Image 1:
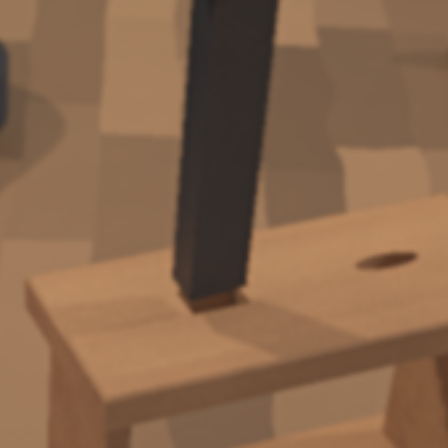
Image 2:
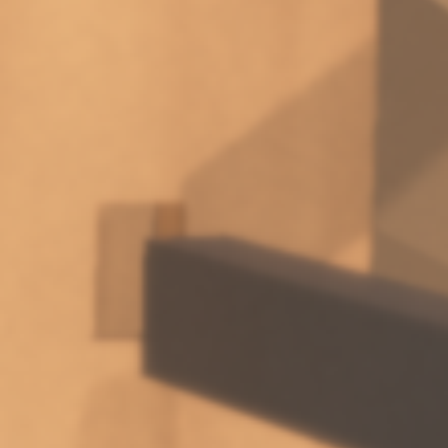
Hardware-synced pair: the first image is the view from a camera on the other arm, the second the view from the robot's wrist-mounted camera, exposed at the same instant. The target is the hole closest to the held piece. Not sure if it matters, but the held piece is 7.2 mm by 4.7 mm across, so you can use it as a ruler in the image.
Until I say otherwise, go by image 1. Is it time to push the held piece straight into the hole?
Not yet. Tilt the held piece's tail end 5.6 degrees away from the camera, pivoting on its tip. Shift the held piece 0.7 mm right and 1.8 mm away from the camera. Then slide it straight in.
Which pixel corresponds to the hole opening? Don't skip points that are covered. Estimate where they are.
(213,297)
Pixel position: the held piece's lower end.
(208,284)
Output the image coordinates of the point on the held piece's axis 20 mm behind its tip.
(222,137)
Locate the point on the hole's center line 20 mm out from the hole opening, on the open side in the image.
(229,144)
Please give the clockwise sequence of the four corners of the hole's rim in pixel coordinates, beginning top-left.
(175,291), (232,279), (251,302), (193,315)
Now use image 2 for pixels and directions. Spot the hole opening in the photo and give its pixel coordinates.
(139,271)
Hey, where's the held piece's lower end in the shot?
(181,304)
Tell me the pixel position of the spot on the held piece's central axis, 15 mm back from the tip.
(312,346)
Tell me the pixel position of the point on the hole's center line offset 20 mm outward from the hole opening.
(281,302)
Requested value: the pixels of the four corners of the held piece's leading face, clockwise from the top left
(141,237), (224,234), (221,369), (137,375)
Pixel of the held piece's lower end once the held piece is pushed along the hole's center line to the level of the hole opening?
(161,299)
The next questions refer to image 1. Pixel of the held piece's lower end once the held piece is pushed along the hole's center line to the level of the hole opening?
(206,305)
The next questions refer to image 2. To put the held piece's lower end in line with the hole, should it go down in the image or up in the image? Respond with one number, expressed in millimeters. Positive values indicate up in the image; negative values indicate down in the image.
1.2
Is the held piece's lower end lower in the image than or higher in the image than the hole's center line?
Lower
